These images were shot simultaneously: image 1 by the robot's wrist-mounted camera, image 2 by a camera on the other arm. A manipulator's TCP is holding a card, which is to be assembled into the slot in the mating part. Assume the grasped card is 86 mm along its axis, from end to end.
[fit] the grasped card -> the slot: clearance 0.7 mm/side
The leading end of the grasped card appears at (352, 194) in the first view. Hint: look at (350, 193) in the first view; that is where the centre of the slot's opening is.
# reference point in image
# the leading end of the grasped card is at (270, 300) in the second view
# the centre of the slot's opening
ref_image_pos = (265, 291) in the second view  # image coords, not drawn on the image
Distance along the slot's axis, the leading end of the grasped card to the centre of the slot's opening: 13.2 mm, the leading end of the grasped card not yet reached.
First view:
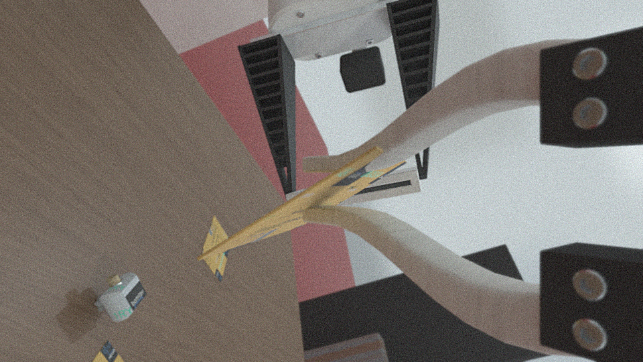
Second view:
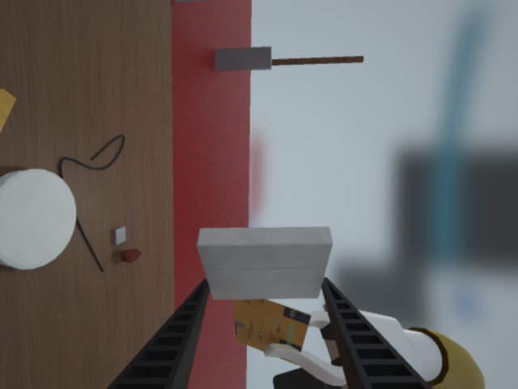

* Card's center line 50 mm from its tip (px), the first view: (321, 199)
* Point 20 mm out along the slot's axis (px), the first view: (343, 197)
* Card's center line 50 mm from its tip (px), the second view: (267, 334)
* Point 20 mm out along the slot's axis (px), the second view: (265, 305)
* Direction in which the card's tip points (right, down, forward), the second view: [0.01, -0.74, -0.67]
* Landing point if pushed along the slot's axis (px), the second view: (270, 291)
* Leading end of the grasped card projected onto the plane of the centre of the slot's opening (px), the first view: (356, 191)
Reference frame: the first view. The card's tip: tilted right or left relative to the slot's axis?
Right
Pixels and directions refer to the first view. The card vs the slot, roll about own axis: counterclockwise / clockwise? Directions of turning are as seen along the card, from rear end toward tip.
Counterclockwise
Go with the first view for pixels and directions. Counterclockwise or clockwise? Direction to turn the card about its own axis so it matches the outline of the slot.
Clockwise
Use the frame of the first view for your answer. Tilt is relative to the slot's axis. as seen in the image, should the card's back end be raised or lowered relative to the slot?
it should be lowered.
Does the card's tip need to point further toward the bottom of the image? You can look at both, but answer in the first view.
No
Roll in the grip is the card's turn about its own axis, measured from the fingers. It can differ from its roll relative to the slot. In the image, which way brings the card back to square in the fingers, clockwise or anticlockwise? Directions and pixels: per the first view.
clockwise
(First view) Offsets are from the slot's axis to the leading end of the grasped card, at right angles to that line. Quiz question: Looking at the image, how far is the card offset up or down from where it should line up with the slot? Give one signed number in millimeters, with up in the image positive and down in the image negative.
+0.7 mm
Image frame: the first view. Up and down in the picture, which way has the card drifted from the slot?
Up
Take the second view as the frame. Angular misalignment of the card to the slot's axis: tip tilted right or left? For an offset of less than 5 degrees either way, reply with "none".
none
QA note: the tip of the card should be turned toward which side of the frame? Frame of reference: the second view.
Left
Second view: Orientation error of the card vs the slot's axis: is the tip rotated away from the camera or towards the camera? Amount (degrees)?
Away, 4 degrees
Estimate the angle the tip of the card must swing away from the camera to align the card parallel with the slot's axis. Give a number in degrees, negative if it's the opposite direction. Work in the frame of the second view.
-4
